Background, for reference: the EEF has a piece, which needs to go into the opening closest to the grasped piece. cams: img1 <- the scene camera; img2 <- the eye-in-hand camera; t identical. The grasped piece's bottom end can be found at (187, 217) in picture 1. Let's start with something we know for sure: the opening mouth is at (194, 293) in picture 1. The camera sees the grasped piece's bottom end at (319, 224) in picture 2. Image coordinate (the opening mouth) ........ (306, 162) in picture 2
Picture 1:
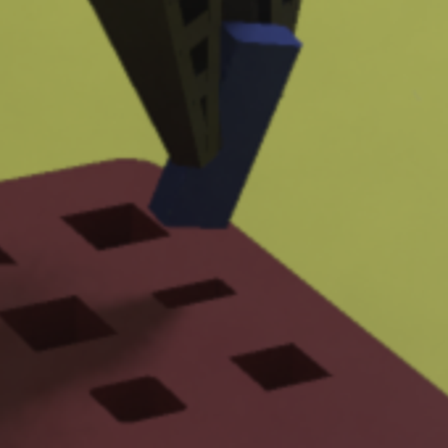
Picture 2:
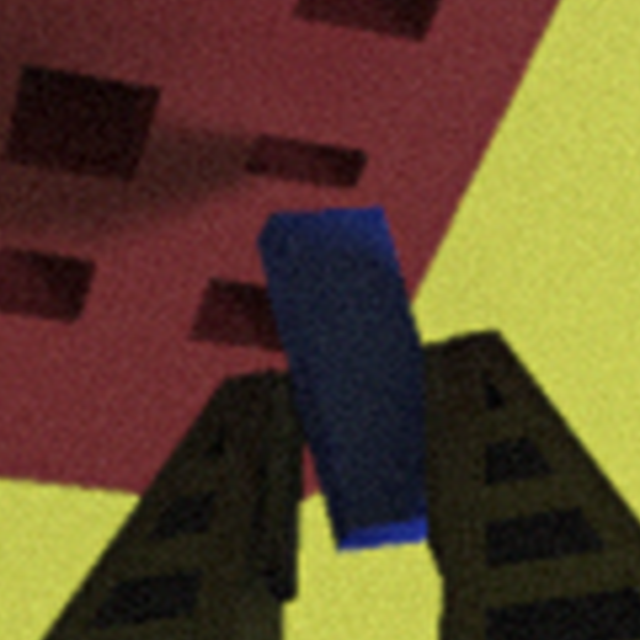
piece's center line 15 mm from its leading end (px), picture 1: (227, 120)
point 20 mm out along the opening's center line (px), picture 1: (200, 154)
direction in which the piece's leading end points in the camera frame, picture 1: [-0.30, 0.85, 0.42]
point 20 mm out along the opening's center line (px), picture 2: (317, 336)
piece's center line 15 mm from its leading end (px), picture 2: (363, 383)
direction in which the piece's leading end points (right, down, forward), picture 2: [-0.24, -0.84, 0.49]
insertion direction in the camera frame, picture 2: [-0.05, -0.72, 0.69]
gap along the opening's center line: 9.9 mm
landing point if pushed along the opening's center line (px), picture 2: (313, 142)
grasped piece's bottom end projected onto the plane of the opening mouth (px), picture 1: (184, 285)
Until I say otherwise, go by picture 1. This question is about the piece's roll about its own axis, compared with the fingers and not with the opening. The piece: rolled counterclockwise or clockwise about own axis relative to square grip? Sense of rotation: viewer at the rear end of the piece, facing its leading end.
clockwise
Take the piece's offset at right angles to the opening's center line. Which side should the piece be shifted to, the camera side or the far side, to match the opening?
The camera side, 2.2 mm.
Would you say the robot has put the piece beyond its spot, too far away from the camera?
Yes
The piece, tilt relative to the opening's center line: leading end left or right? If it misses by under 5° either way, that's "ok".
left
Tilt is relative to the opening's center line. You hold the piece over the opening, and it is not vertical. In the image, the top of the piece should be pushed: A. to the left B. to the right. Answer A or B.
A
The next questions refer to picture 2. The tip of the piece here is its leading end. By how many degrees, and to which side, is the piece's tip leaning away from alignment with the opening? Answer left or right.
10 degrees, left
